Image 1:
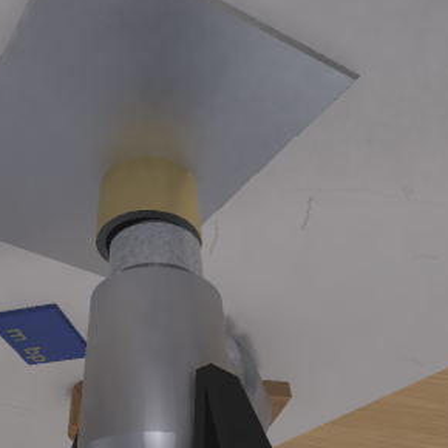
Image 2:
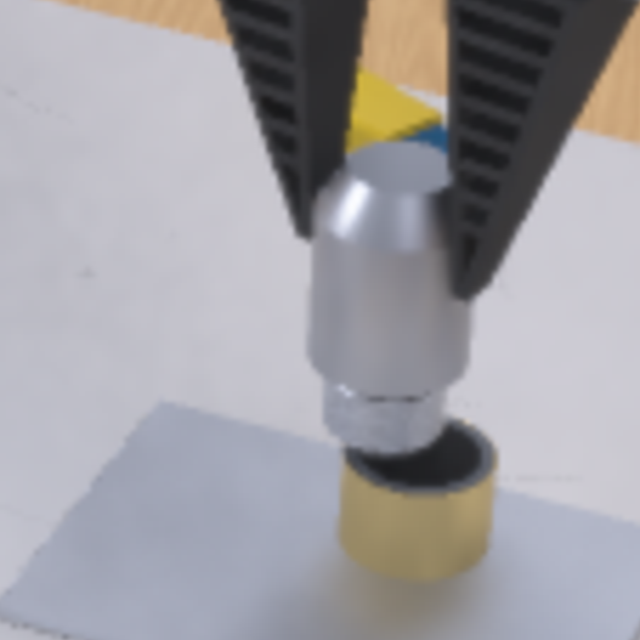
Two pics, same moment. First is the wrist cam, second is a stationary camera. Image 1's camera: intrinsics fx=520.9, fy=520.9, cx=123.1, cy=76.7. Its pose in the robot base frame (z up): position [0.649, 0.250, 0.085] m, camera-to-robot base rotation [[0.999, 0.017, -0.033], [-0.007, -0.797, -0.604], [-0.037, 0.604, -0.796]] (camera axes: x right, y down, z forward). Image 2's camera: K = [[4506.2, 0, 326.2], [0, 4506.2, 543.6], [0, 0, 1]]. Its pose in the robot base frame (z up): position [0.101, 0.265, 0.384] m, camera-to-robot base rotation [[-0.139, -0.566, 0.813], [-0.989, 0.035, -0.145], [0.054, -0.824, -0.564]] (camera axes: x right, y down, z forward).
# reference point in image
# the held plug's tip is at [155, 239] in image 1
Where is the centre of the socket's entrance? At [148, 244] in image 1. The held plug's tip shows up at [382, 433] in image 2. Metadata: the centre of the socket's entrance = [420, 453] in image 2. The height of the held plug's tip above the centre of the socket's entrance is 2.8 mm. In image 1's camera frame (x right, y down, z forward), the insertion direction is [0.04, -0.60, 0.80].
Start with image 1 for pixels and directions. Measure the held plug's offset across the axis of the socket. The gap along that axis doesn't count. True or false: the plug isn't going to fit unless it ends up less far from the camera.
False
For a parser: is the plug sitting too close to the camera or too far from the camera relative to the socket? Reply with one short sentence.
It is too close to the camera.
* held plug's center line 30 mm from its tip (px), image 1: [157, 400]
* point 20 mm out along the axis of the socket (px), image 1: [148, 337]
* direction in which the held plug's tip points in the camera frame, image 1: [0.04, -0.60, 0.80]
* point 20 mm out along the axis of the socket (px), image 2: [429, 338]
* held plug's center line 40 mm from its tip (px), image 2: [399, 200]
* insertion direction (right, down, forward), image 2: [-0.05, 0.82, 0.56]
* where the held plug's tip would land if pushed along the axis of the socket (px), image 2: [381, 449]
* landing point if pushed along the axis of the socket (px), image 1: [154, 227]
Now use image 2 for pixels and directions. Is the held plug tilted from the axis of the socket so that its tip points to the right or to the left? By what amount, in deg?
0°
